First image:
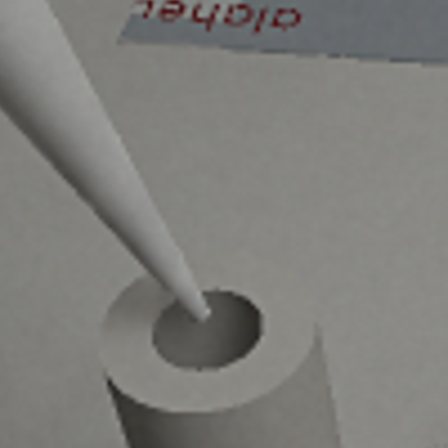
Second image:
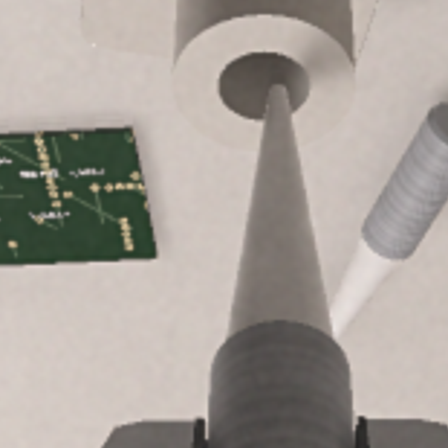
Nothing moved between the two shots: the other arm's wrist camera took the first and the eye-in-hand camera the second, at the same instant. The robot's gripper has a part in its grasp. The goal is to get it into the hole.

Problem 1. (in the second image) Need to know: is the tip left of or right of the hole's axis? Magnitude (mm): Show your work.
Tip at (277, 92), hole at (263, 87)
Gap along the axis ≈ 0.9 mm
Pushed straight in, it lands at (277, 87)
Its miss has a component of 13.9 px right
Scale that way ≈ 8.27 px/mm
Offset = 13.9 / 8.27 = 1.7 mm
Answer: right, 1.7 mm
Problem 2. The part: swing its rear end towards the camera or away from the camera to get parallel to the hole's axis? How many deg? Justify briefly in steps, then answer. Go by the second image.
Tip at (277, 92)
50 mm back along its center line: (280, 356)
If it were straight, that would be at (280, 446)
The difference has a component of 75.6 px towards the camera
At about 6.01 px/mm, that's 75.6 / 6.01 = 12.6 mm
Its rear end leans asin(12.6 / 50) = 15° that way, so its tip points away from the camera
Answer: away, 15 degrees
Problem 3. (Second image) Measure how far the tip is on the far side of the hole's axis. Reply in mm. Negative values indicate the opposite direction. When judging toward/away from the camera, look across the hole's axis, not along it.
0.0
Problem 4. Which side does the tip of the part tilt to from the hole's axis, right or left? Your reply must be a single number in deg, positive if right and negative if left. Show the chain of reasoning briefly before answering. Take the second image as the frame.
Tip at (277, 92)
50 mm back along its center line: (280, 356)
If it were straight, that would be at (280, 446)
The difference has a component of 0.8 px left
At about 10.53 px/mm, that's 0.8 / 10.53 = 0.1 mm
Its rear end leans asin(0.1 / 50) = 0° that way
Answer: 0
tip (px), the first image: (199, 313)
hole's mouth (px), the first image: (207, 329)
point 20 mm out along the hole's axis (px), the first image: (170, 182)
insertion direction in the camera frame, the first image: [0.04, 0.63, 0.78]
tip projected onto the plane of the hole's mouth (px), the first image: (201, 319)
